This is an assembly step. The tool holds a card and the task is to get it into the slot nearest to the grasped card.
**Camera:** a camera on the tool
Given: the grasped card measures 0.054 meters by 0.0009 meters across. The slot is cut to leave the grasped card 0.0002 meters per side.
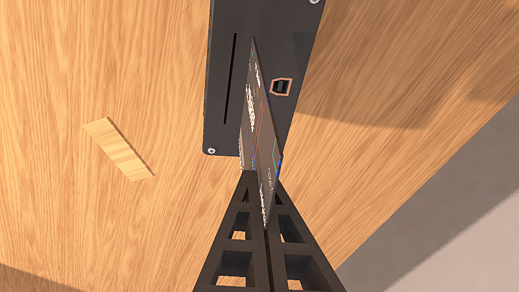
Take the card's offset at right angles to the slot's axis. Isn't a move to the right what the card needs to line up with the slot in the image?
No

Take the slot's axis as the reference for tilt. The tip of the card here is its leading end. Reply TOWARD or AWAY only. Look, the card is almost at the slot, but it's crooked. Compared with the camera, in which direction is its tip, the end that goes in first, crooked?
AWAY

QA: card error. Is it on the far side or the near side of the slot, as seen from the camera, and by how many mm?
Near side, 3.1 mm
